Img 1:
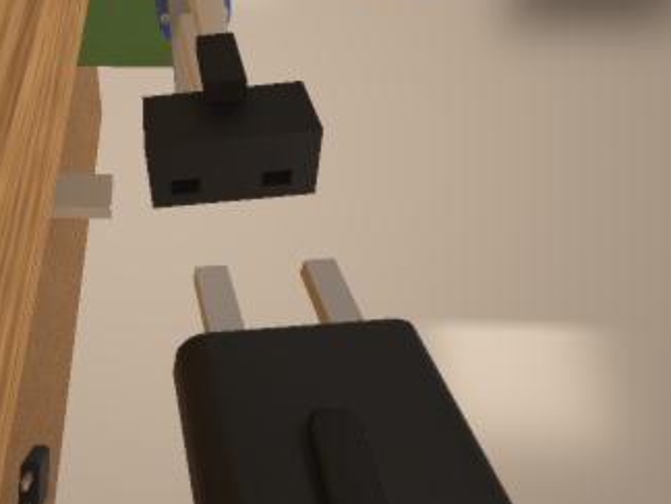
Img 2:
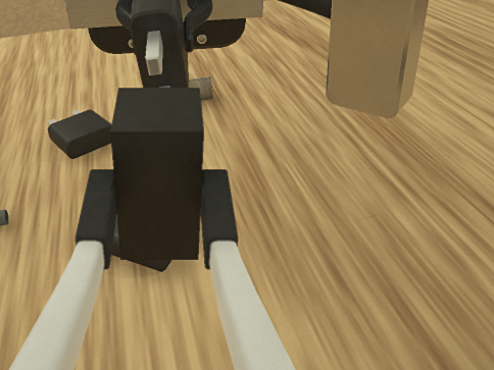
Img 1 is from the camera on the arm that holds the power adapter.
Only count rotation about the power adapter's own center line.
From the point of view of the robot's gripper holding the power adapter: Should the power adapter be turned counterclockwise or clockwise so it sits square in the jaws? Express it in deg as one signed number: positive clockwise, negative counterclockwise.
-5

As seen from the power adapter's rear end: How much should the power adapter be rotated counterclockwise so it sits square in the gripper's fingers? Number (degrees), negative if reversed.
5
